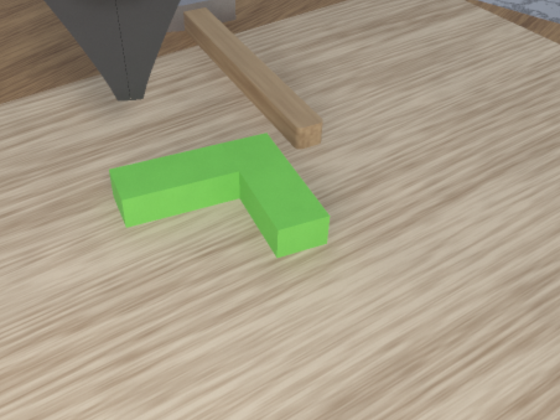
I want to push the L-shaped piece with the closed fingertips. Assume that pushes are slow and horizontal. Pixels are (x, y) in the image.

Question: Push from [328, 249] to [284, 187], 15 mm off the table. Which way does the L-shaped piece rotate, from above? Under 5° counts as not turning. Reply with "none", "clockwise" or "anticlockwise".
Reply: anticlockwise
